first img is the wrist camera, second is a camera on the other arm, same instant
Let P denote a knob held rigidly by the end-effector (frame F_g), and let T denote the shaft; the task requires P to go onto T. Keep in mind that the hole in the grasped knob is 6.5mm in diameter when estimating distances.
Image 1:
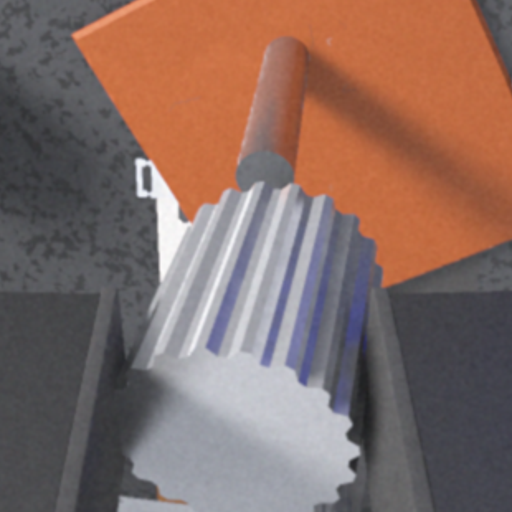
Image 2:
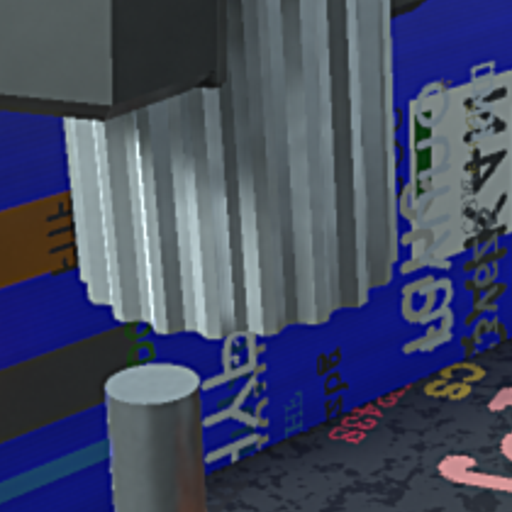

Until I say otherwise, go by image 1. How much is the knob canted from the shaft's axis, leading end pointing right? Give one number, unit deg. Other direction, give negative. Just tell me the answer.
5
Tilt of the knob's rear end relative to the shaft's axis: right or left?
Left
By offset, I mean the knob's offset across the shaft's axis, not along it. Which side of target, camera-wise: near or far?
Far.
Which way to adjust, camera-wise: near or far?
Near.
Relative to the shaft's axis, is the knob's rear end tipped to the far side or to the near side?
Far side
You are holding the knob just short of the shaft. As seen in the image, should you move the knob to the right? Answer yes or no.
No
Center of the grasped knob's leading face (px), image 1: (280, 270)
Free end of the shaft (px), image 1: (264, 177)
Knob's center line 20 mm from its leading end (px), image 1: (239, 411)
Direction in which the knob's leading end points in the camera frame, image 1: [0.20, -0.47, 0.86]
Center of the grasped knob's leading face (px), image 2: (239, 261)
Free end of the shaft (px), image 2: (152, 383)
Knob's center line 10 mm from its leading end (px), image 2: (230, 119)
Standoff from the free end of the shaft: 0.86 cm
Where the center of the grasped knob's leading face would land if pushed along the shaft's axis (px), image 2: (245, 381)
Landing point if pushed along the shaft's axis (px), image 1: (286, 224)
